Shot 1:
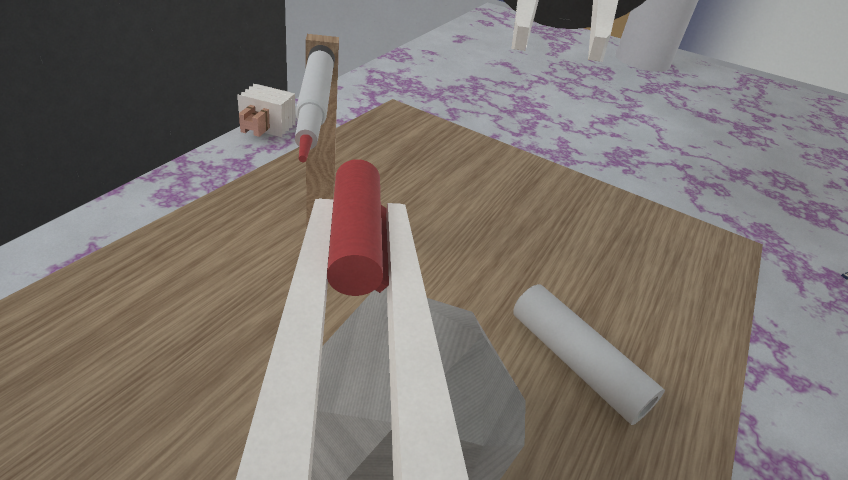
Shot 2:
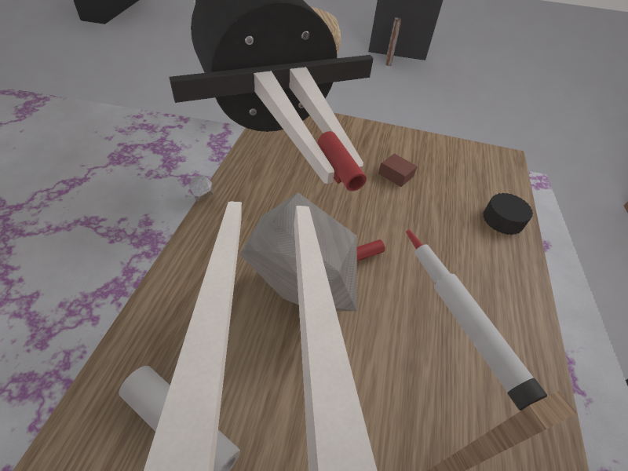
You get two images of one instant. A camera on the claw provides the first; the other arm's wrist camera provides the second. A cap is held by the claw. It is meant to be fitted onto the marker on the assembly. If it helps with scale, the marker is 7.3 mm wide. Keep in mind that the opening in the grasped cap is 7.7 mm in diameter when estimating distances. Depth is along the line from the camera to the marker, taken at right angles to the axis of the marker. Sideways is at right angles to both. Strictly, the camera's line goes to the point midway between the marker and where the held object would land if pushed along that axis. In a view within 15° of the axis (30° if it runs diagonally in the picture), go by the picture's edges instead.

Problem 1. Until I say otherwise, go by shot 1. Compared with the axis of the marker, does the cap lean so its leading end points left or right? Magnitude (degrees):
0°
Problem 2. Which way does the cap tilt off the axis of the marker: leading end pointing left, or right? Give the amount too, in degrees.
0°
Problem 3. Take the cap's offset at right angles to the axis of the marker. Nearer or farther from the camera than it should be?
nearer
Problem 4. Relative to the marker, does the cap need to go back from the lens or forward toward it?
Back from the lens, 12.1 mm.
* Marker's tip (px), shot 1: (302, 158)
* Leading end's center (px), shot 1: (357, 177)
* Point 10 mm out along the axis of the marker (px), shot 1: (298, 178)
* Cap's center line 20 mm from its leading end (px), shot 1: (356, 230)
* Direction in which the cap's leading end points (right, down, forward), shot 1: [-0.08, -0.63, 0.77]
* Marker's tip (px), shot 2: (408, 231)
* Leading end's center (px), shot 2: (356, 182)
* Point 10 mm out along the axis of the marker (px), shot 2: (396, 215)
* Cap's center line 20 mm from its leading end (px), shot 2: (338, 156)
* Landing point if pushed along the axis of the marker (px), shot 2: (383, 222)
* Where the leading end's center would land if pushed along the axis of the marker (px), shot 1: (359, 127)
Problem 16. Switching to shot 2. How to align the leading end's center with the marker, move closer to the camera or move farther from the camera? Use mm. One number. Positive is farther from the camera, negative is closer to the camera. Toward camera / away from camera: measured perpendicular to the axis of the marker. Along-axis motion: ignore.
17.6
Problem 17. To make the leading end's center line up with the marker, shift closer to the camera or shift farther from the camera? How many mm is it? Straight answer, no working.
17.6 mm farther
